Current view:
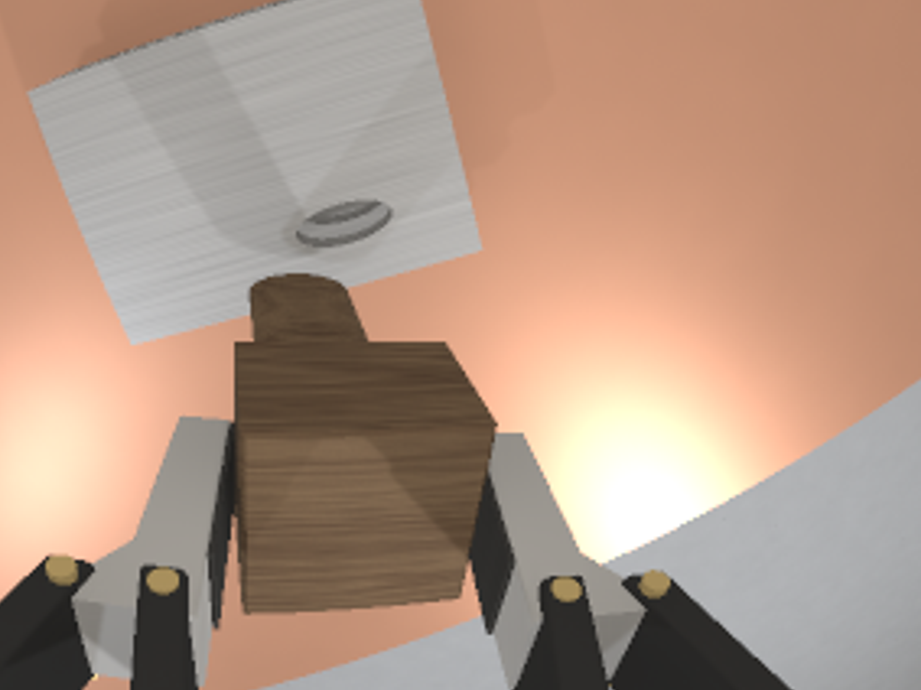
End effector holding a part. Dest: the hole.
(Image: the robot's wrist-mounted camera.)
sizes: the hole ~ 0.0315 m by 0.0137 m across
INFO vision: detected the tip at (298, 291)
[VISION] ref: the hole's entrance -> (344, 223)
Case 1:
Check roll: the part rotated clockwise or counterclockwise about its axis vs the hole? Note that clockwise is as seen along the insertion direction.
Clockwise
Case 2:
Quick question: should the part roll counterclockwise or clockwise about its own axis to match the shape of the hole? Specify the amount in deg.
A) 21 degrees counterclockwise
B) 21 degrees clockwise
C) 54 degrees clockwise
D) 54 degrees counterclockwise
A
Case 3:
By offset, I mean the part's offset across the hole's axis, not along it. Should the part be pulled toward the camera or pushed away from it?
pulled
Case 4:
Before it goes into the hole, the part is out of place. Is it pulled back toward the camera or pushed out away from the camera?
Pushed out
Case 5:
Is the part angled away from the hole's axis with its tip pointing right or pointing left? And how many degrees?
Left, 8 degrees
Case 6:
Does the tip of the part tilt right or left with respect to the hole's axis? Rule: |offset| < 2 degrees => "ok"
Left
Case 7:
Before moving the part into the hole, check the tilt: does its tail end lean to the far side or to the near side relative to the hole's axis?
Near side
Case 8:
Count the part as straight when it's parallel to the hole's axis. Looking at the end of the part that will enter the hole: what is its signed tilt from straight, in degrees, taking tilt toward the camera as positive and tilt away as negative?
-3°
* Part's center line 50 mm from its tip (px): (318, 369)
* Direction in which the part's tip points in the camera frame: [-0.23, -0.30, 0.93]
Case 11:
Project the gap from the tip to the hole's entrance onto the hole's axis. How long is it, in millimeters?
Unclear from this far: about 0 to 24 mm. A closer look would settle it.
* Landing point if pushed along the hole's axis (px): (299, 276)
